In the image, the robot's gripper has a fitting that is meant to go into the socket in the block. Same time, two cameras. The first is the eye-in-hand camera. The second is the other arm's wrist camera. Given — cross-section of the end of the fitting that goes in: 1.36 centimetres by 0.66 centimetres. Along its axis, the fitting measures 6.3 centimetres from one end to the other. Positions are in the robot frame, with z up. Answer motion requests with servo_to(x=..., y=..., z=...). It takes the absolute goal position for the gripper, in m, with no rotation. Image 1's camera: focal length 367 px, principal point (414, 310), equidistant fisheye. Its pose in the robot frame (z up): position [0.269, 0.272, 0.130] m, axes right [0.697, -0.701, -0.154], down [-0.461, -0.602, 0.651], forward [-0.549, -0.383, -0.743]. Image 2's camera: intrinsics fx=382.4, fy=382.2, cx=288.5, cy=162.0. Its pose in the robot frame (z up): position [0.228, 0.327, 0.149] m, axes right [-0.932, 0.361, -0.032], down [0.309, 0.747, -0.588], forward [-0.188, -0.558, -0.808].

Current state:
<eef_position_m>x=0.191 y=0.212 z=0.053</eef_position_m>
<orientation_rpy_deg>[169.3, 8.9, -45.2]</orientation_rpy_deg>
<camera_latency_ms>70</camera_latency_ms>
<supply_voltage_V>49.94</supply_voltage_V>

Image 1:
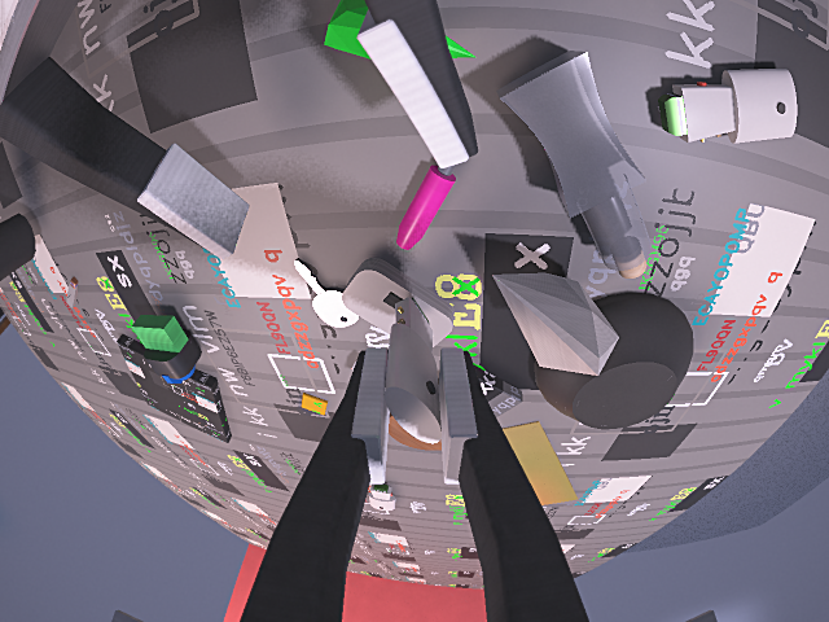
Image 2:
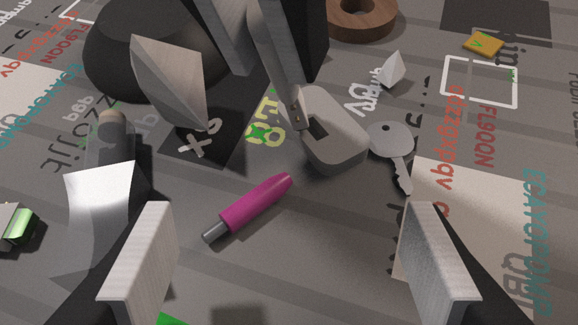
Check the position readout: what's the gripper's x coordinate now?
0.191
